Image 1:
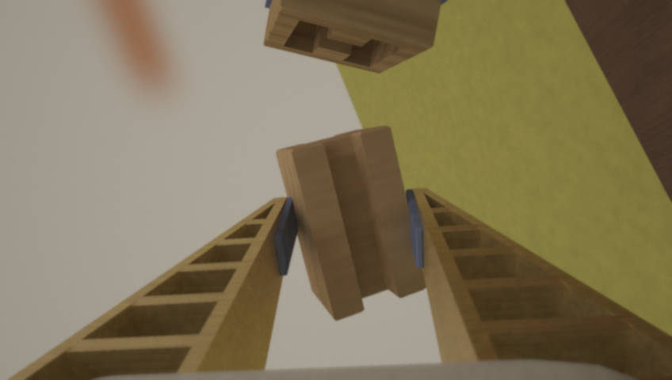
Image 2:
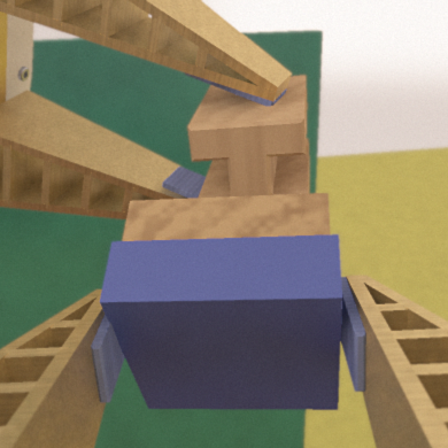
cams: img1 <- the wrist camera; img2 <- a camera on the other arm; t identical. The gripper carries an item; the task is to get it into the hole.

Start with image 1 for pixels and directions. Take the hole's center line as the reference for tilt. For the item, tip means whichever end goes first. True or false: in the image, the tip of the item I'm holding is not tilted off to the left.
False
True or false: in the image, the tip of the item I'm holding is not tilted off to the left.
False
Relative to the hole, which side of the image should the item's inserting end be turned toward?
Right
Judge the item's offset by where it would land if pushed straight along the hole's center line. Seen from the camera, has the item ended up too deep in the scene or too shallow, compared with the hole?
Too deep
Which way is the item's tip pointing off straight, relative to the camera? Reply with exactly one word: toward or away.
toward
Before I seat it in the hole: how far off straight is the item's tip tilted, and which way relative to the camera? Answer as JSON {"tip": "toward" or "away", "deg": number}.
{"tip": "toward", "deg": 6}
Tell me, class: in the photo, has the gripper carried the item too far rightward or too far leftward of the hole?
It has carried it too far rightward.
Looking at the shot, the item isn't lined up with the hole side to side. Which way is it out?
Right
